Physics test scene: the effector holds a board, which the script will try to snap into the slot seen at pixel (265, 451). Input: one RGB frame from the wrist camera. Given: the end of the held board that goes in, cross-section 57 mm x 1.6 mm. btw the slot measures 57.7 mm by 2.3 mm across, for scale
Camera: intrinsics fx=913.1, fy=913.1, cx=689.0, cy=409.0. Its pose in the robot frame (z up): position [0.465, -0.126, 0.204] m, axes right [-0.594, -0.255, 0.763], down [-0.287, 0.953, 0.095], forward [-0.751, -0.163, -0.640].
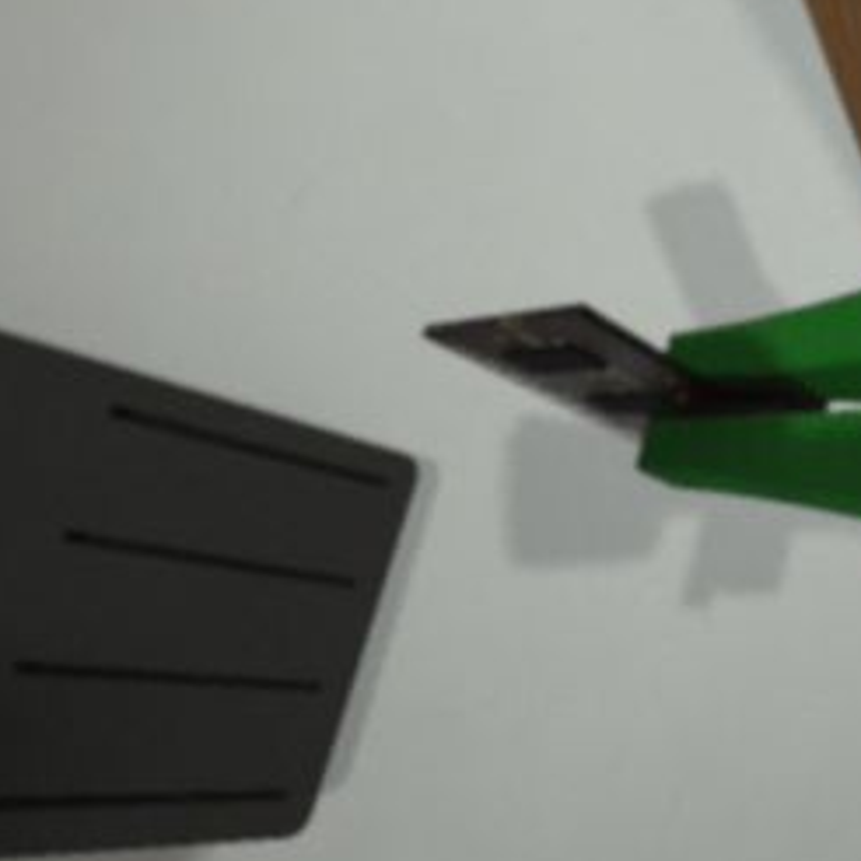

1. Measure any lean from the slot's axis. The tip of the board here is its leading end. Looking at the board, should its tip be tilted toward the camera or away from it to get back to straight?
toward
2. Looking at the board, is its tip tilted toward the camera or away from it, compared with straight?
away
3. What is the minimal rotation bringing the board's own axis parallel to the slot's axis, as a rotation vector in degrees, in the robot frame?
[-5, -4, 0]
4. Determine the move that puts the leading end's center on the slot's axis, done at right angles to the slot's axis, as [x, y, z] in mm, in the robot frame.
[1.1, 17.0, 0.0]
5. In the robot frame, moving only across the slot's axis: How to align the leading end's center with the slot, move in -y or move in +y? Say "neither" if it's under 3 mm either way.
+y
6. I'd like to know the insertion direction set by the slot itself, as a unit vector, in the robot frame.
[0.00, 0.00, -1.00]
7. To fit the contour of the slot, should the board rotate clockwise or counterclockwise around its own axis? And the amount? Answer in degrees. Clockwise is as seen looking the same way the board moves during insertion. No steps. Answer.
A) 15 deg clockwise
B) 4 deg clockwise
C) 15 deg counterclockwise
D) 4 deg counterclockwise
D
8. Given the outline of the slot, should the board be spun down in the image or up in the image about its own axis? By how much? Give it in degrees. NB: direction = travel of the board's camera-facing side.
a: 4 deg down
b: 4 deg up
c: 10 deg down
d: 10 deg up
a
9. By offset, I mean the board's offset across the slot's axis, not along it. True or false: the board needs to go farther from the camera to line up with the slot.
False
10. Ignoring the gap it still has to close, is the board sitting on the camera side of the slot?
No
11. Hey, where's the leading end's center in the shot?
(587, 414)
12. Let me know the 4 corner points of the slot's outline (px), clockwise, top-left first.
(114, 404), (387, 478), (384, 488), (109, 416)
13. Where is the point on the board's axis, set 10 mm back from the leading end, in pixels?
(635, 413)
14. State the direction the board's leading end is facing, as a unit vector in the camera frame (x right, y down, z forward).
[-0.73, 0.01, 0.68]
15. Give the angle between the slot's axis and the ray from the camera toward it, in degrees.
26 deg
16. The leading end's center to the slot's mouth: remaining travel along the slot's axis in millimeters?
85 mm
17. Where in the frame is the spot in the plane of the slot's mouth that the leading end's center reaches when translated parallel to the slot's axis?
(298, 372)
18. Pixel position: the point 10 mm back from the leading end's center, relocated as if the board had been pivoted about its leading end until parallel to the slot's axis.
(637, 421)
